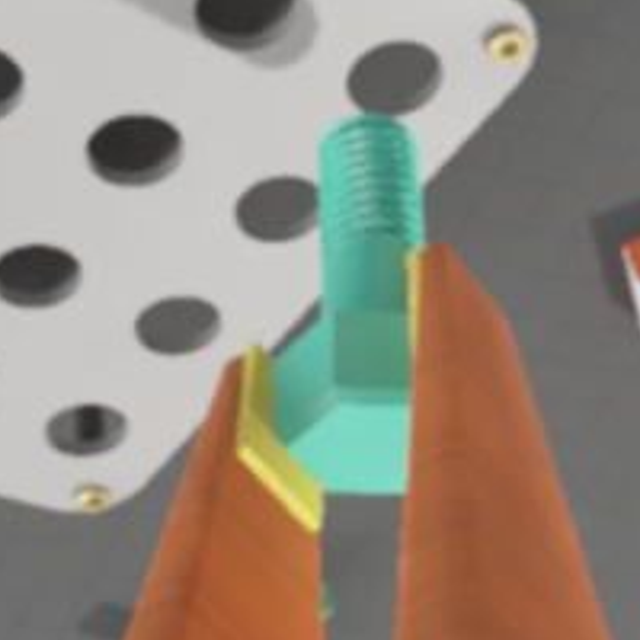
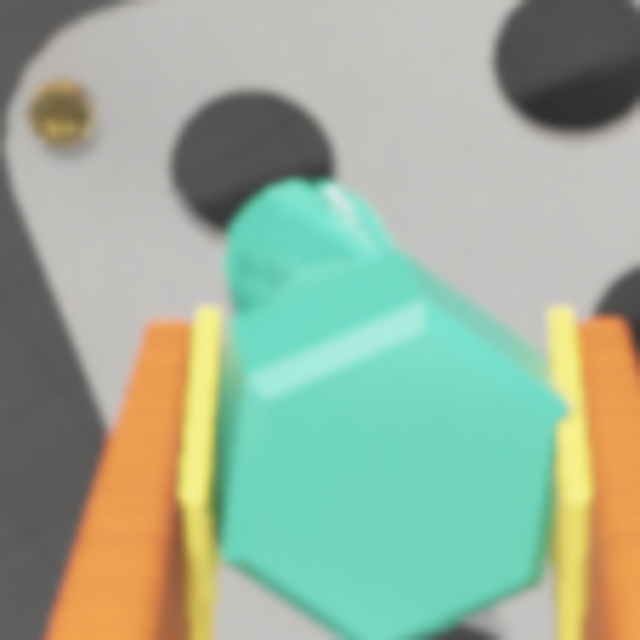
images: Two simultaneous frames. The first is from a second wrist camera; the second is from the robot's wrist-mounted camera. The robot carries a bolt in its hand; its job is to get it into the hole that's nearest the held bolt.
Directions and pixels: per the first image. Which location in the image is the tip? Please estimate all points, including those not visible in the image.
(368, 145)
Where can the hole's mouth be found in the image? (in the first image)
(394, 79)
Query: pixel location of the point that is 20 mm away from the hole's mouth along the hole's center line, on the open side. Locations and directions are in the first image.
(427, 190)
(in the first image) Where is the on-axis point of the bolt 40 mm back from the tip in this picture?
(379, 435)
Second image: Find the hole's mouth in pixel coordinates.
(252, 171)
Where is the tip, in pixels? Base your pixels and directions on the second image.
(305, 260)
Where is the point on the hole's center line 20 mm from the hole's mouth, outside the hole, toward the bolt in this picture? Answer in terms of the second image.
(233, 254)
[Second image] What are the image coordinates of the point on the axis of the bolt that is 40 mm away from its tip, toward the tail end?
(395, 478)
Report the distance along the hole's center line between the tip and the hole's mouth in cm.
1.1 cm
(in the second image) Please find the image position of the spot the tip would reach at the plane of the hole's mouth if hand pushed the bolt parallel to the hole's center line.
(313, 212)
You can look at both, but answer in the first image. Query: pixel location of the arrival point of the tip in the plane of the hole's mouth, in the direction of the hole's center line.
(352, 83)
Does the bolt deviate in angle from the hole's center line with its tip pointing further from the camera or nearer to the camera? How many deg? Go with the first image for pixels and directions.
nearer, 4°
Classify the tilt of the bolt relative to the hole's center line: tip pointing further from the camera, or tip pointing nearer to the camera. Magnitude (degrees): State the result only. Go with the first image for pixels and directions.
nearer, 4°
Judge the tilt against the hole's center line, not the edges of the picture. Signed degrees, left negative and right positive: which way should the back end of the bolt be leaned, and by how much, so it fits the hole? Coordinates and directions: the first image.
+9°
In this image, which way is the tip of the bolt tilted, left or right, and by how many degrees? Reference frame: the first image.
Right, 9 degrees
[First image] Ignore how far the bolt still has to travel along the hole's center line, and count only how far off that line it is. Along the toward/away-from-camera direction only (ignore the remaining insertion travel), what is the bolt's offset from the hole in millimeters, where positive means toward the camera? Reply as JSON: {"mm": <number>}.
{"mm": 1}
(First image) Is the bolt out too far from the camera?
No
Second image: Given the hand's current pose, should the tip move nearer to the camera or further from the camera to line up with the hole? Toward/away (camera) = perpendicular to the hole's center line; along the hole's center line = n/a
nearer
